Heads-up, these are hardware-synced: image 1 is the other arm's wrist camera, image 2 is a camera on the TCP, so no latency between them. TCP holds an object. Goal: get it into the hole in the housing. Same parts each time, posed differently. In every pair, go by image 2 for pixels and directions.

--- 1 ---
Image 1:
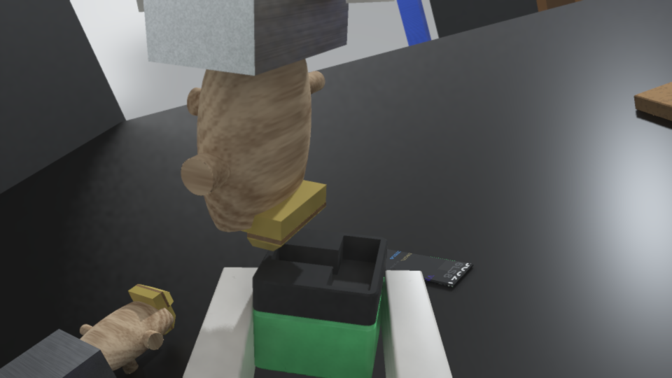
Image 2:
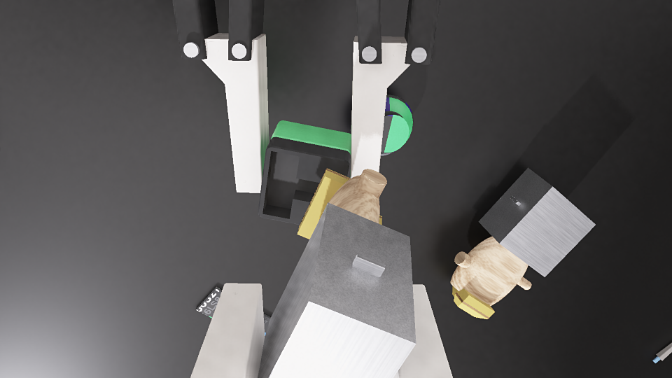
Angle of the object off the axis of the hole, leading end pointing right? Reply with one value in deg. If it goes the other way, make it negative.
0
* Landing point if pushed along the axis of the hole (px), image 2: (347, 197)
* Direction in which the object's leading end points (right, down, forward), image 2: [0.08, -0.46, 0.88]

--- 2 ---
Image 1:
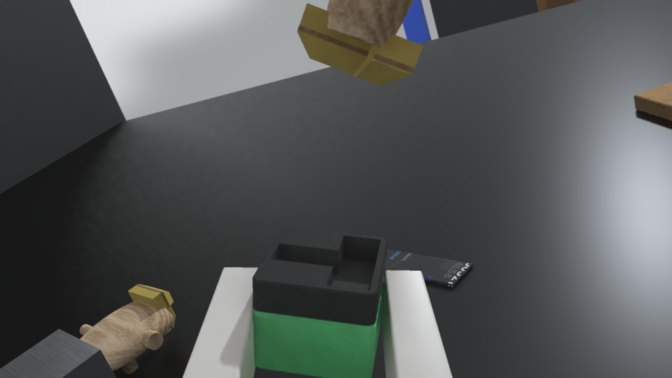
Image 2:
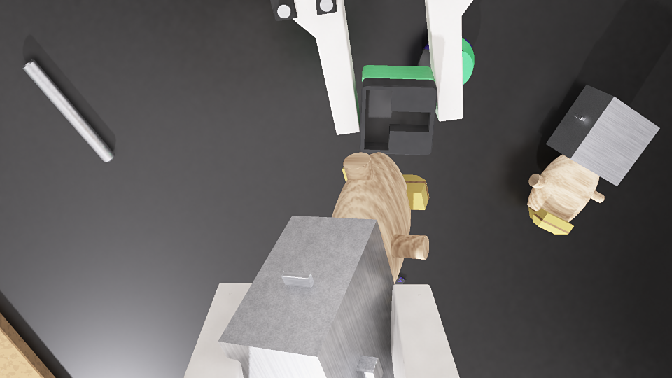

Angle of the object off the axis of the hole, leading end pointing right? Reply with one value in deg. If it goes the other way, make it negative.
+18

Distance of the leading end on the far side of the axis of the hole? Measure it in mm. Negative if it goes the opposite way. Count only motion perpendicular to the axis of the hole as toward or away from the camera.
+0.7
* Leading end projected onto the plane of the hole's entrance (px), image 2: (391, 123)
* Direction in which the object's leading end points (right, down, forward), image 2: [0.34, -0.63, 0.70]

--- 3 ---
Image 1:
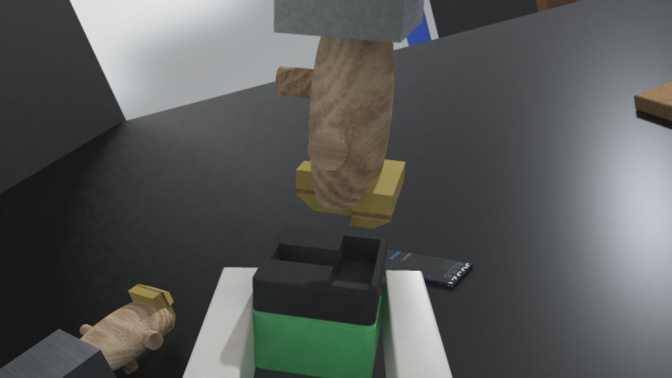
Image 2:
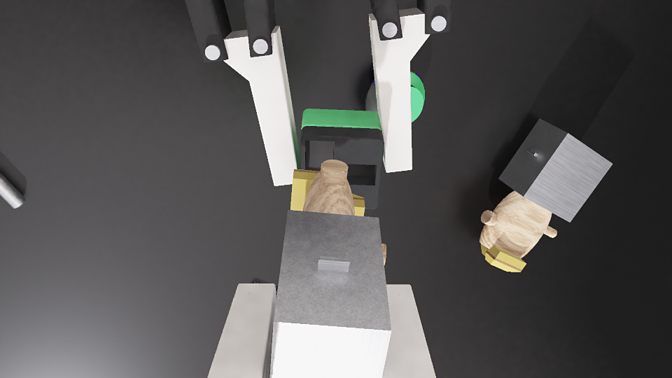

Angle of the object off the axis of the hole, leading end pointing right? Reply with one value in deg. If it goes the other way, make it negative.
+1

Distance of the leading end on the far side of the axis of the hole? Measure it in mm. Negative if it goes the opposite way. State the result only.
+2.2
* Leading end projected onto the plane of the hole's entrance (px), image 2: (327, 180)
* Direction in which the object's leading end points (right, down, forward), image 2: [0.00, -0.52, 0.86]

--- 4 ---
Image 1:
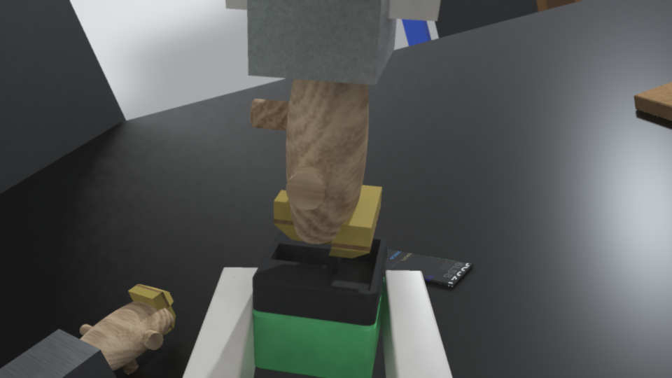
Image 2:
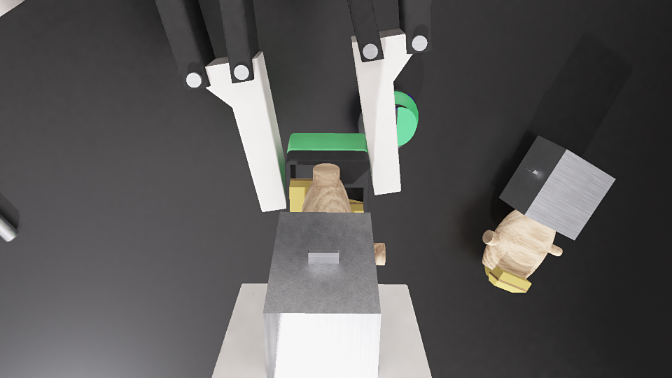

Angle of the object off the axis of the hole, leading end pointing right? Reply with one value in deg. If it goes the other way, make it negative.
0

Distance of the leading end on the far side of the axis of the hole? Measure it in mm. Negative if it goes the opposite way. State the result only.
0.0
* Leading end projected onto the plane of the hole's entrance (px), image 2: (327, 197)
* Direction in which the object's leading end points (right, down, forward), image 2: [0.00, -0.46, 0.89]

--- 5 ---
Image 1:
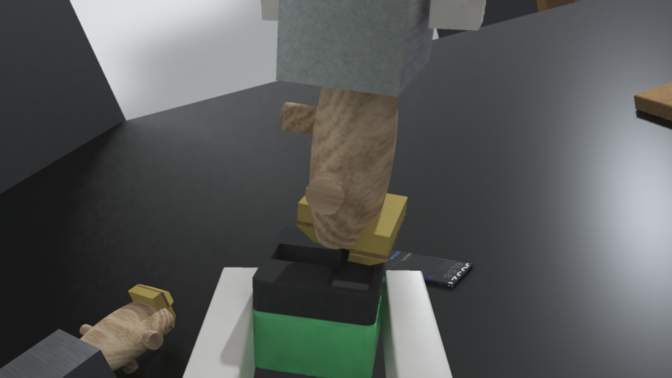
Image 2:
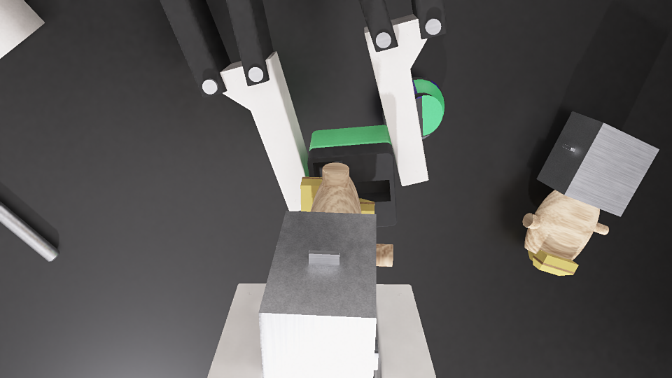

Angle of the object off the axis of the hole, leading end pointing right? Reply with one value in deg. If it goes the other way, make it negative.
+2

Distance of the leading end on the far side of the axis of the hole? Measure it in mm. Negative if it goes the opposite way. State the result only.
+2.2
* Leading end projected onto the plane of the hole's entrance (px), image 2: (339, 199)
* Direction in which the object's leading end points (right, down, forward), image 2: [0.06, -0.47, 0.88]
